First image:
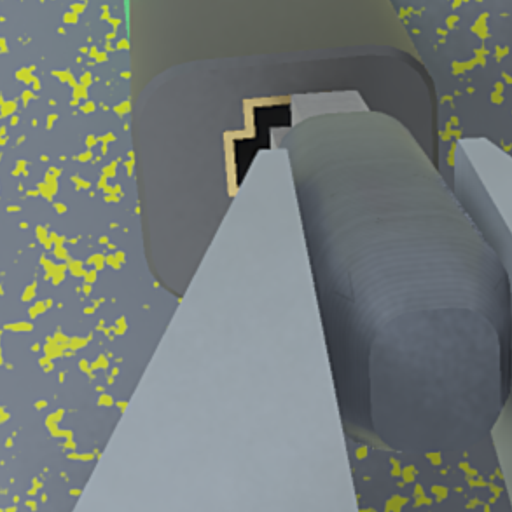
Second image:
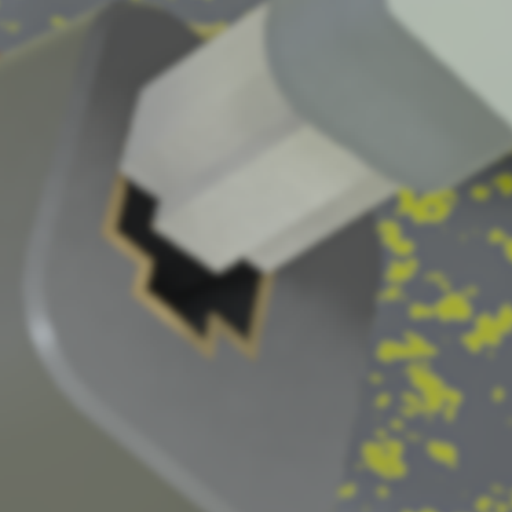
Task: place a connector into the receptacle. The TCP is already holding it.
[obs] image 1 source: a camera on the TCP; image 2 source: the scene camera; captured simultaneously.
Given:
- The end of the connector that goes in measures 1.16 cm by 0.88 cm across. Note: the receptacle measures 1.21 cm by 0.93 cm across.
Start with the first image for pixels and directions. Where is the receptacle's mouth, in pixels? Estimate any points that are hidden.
(291, 157)
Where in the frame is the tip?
(325, 147)
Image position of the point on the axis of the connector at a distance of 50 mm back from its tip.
(420, 349)
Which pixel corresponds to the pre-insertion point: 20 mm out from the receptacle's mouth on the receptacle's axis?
(316, 253)
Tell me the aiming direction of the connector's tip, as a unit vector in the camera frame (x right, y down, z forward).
[-0.14, -0.21, 0.97]
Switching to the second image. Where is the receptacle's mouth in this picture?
(192, 242)
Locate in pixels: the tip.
(201, 182)
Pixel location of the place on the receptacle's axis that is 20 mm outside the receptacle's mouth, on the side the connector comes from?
(451, 131)
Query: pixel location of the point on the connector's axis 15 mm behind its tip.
(364, 74)
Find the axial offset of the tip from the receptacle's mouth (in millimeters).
1.0 mm
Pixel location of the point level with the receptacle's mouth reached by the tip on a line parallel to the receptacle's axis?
(189, 188)
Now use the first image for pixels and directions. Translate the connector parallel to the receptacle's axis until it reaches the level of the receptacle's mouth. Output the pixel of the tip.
(324, 143)
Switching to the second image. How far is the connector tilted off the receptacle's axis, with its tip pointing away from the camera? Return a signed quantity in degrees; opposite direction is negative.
+6
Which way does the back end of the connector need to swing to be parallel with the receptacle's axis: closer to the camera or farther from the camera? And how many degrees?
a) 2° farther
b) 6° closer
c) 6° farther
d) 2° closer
c
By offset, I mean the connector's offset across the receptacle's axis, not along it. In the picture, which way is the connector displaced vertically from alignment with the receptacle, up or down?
Up
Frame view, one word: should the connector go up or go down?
down
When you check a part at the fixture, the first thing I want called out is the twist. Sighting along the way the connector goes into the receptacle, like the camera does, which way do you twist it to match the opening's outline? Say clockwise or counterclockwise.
counterclockwise
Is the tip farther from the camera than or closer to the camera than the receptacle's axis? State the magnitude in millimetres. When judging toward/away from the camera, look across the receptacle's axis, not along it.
Farther, 1.9 mm
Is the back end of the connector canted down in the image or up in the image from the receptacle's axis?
Up
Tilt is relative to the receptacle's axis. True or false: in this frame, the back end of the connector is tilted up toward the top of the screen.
True
